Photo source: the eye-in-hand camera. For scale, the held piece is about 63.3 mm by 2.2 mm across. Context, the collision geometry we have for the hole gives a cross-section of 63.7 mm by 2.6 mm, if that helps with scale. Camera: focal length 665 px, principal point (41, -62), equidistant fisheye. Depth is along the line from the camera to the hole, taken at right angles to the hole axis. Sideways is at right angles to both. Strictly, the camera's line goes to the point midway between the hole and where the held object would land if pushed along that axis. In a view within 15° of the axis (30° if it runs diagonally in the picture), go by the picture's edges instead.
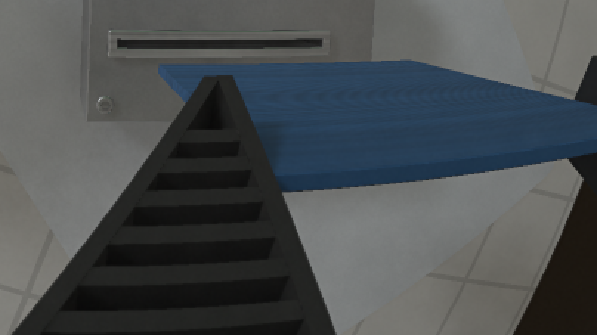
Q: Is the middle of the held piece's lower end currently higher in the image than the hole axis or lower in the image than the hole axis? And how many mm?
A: Higher, 2.4 mm
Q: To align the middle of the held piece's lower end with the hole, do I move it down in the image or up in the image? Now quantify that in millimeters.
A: Down, 2.4 mm
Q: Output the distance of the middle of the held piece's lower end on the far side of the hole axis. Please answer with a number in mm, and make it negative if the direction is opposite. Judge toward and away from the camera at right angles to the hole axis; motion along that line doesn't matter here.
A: 3.5
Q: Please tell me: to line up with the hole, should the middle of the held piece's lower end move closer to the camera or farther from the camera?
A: Closer
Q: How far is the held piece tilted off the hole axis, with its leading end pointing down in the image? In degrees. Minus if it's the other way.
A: 1.0
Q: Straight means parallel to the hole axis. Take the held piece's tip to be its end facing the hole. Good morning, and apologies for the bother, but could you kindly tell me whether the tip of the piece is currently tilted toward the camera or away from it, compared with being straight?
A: Away
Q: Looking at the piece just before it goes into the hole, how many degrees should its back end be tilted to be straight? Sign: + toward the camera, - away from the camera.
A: -1.9°
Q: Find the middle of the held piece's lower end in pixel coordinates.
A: (292, 67)
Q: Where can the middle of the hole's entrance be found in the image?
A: (224, 44)
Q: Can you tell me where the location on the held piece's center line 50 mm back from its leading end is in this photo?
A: (392, 109)
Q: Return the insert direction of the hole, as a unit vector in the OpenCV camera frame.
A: [0.01, 0.02, 1.00]
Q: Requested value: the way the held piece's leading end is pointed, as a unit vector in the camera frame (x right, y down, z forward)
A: [0.03, 0.05, 1.00]
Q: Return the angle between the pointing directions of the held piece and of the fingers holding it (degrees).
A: 24.8 deg
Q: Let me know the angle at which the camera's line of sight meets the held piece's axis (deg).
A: 21.6 deg
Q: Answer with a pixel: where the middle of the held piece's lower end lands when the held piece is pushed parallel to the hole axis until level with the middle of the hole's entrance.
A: (238, 42)
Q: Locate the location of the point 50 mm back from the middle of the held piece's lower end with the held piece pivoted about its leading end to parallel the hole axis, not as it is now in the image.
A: (398, 118)
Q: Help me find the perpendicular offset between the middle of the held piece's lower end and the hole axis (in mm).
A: 4.3 mm
